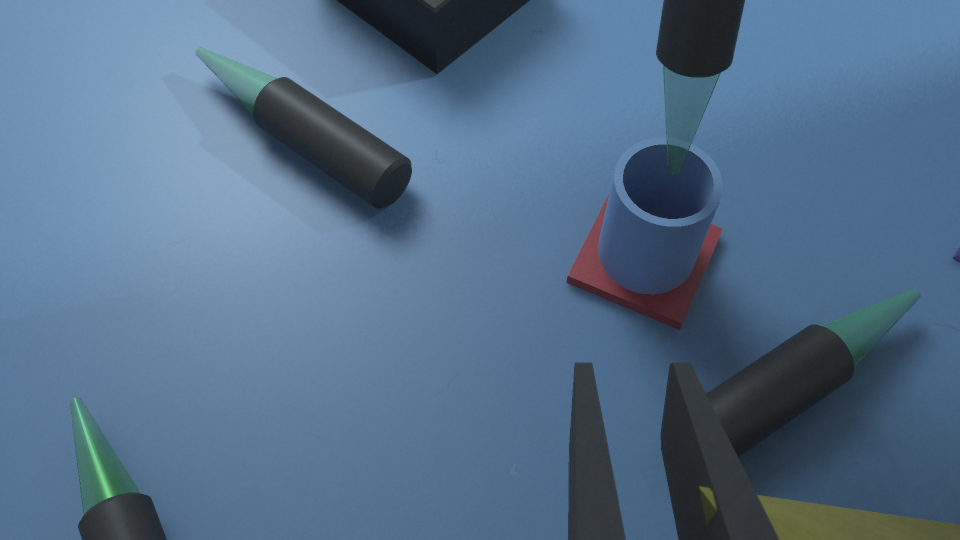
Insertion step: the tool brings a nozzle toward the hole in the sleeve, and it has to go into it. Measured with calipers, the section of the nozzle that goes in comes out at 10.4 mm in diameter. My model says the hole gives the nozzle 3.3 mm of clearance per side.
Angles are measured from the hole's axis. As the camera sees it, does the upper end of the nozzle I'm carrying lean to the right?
No

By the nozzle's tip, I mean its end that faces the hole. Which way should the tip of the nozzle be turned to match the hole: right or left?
Left

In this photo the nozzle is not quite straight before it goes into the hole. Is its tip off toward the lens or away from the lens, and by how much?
Toward the lens, 17°

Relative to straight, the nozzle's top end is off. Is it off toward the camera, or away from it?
away

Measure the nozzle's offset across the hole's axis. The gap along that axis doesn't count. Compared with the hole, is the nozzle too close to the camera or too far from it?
Too far

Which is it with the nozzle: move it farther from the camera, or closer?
Move it closer to the camera, 1.1 mm.
